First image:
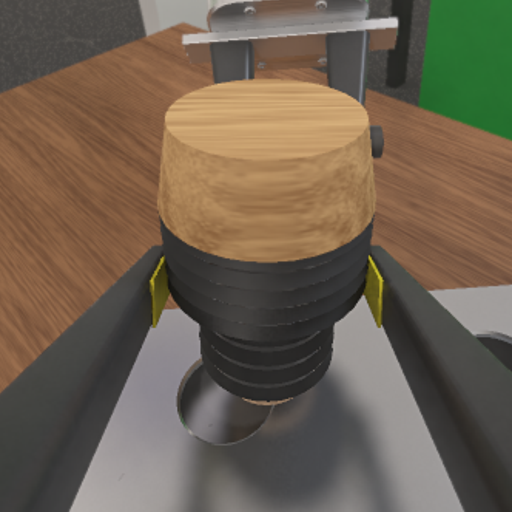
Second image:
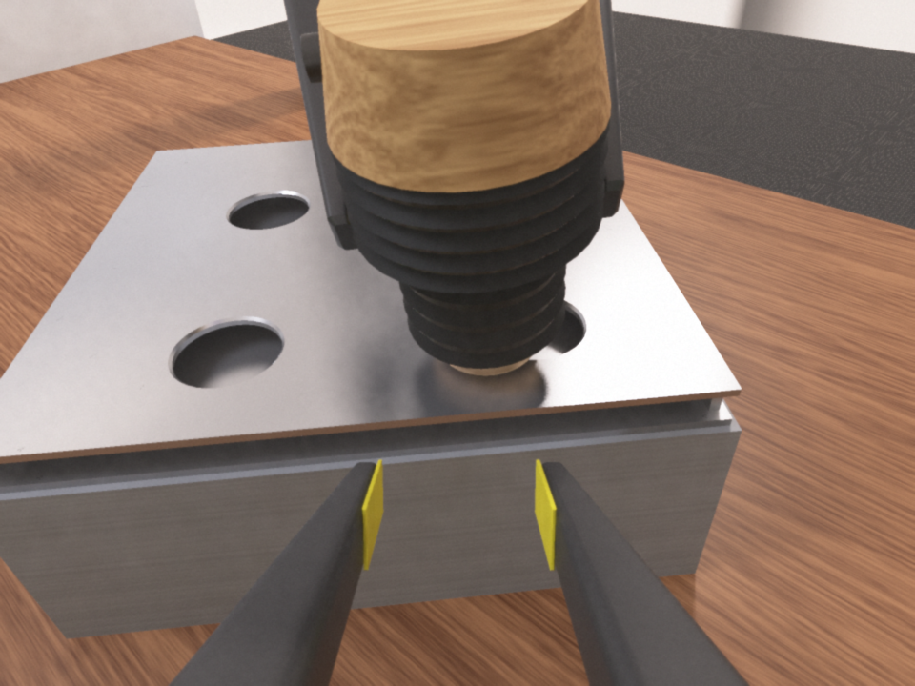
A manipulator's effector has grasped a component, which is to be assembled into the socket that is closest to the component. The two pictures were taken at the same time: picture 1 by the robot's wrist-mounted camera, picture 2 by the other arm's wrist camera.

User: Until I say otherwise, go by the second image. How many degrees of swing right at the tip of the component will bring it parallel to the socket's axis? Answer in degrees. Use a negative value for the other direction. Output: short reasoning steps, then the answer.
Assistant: Tip at [488, 336]
50 mm back along its center line: [473, 182]
If it were straight, that would be at [485, 166]
The difference has a component of 11.1 px left
At about 4.38 px/mm, that's 11.1 / 4.38 = 2.5 mm
Its back end leans asin(2.5 / 50) = 3° that way, so its tip points right
So: -3
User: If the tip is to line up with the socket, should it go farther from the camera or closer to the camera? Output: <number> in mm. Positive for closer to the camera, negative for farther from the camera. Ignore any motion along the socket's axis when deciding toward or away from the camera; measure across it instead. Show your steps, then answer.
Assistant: The second image: tip at [488, 336], socket at [531, 324]
The first image: tip at [266, 365], socket at [226, 392]
Let g be the gap along the axis, d the offset away from the second image's camera, and s the offset to the right in the second image
s ≈ -12.1 mm
In the second image it looks -3.8 mm out along the axis: 0.8 g + 0.6 d + 0.02 s = -3.8
In the first image it looks 4.4 mm out along the axis: 0.5 g - 0.8 d + 0.33 s = 4.4
Solving: g = 2.3 mm, d = -9.0 mm
So: -9.0
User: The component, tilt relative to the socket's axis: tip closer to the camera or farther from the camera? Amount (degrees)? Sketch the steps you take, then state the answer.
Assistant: If it were straight, the component would be seen about 52° from end-on
It's seen about 44° from end-on
Its back end leans 52 - 44 = 8° closer to the camera, so its tip points farther from the camera
So: Farther, 8°
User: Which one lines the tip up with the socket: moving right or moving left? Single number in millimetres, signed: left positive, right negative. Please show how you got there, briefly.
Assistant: Tip at [488, 336], socket at [531, 324]
Gap along the axis ≈ 2.4 mm
Pushed straight in, it lands at [488, 342]
Its miss has a component of 42.6 px left
Scale that way ≈ 3.51 px/mm
Offset = 42.6 / 3.51 = 12.1 mm
So: -12.1
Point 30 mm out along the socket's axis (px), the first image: [214, 336]
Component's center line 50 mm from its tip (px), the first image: [266, 243]
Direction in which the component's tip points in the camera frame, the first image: [0.00, 0.89, 0.46]
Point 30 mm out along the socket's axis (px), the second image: [534, 232]
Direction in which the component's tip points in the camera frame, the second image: [0.10, 0.68, 0.73]
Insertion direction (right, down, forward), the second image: [0.04, 0.78, 0.62]
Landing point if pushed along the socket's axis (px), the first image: [267, 369]
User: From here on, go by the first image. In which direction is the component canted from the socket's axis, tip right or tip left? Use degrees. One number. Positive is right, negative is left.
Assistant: -5
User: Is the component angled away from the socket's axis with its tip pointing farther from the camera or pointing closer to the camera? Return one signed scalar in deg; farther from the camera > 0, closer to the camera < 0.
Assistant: -7
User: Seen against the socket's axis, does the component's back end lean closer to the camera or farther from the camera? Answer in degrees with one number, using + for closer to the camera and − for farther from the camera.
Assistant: -7
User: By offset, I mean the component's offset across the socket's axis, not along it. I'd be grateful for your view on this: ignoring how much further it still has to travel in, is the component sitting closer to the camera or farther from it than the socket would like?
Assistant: farther
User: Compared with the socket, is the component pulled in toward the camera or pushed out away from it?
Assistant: Pushed out
